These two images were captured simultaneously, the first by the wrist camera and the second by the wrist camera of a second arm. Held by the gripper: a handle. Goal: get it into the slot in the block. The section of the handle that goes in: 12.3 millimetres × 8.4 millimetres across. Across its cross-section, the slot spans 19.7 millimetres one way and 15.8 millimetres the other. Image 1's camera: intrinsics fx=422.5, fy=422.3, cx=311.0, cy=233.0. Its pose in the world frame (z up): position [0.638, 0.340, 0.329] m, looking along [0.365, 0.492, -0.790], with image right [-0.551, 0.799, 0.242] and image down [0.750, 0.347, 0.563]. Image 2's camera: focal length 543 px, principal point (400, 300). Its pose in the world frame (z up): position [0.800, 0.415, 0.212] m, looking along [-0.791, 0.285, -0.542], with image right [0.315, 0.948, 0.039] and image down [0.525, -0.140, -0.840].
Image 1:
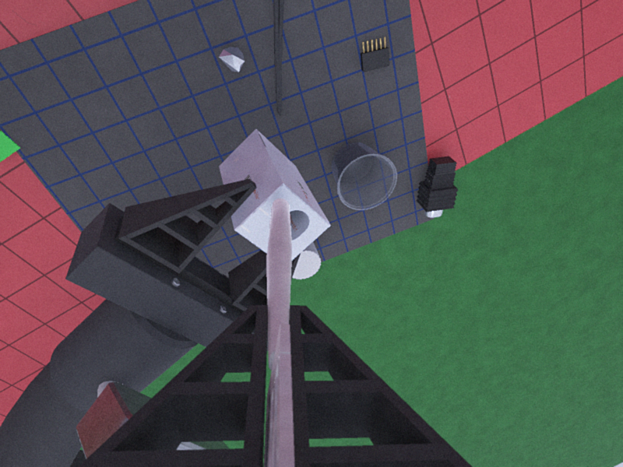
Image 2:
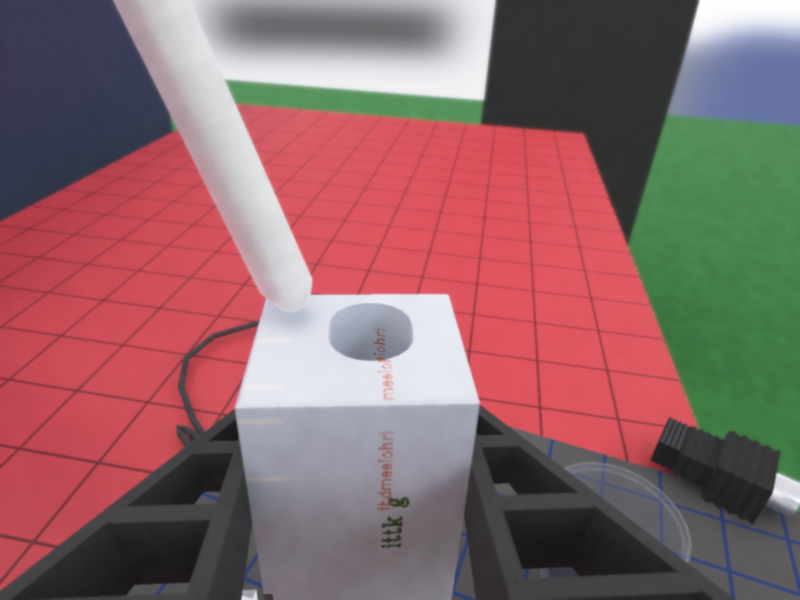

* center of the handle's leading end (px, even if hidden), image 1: (279, 208)
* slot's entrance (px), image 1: (292, 225)
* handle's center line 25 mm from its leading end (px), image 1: (279, 223)
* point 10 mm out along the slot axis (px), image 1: (296, 236)
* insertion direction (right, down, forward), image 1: [-0.27, -0.54, 0.80]
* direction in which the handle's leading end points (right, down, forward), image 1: [-0.07, -0.32, 0.94]
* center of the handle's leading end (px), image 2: (293, 303)
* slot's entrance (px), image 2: (370, 329)
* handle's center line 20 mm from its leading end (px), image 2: (248, 207)
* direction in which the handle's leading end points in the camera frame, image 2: [0.29, 0.82, 0.49]
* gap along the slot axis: 3.5 mm
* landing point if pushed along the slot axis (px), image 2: (295, 318)
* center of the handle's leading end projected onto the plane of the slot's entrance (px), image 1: (278, 205)
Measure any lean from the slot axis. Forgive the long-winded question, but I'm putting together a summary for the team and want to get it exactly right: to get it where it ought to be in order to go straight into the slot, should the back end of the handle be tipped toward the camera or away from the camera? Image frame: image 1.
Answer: Away
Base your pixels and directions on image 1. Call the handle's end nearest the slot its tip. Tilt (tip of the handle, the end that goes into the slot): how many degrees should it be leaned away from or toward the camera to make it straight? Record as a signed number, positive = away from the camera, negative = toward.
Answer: -18°
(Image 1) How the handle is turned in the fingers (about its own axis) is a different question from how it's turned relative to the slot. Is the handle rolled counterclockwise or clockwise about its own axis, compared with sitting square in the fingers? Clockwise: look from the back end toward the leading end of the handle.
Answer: clockwise
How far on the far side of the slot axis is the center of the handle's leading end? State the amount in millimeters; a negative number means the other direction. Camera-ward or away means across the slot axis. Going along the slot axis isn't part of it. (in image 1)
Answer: -14.9
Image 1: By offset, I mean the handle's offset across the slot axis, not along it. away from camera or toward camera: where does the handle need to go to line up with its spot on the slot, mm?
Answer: away from camera, 14.9 mm
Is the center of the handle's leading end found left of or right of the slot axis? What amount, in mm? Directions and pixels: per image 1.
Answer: 2.0 mm left
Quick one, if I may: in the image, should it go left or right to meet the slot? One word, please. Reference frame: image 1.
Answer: right
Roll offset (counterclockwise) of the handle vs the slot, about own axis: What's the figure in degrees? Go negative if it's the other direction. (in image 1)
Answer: +36
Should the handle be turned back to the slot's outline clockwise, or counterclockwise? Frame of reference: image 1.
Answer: clockwise
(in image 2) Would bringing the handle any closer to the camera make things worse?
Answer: No
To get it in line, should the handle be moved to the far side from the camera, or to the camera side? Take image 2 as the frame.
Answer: To the camera side, 4.8 mm.
